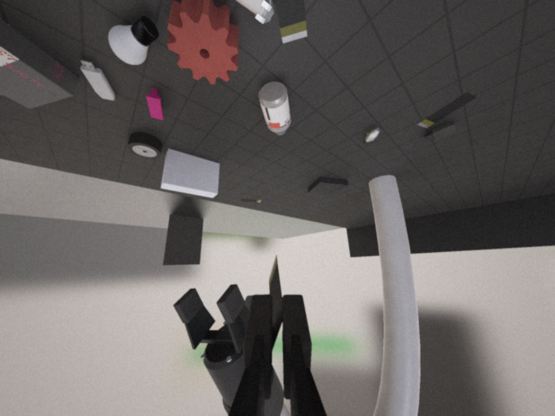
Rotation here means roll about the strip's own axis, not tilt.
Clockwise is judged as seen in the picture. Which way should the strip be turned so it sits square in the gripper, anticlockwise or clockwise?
Anticlockwise
